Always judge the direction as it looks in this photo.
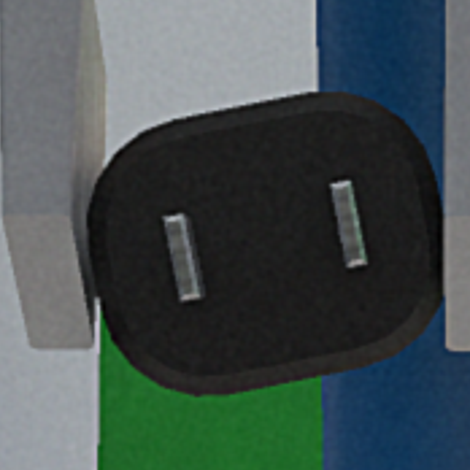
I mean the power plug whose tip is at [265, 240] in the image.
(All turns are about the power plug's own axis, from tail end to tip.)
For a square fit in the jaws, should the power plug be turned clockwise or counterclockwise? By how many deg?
clockwise, 12 degrees
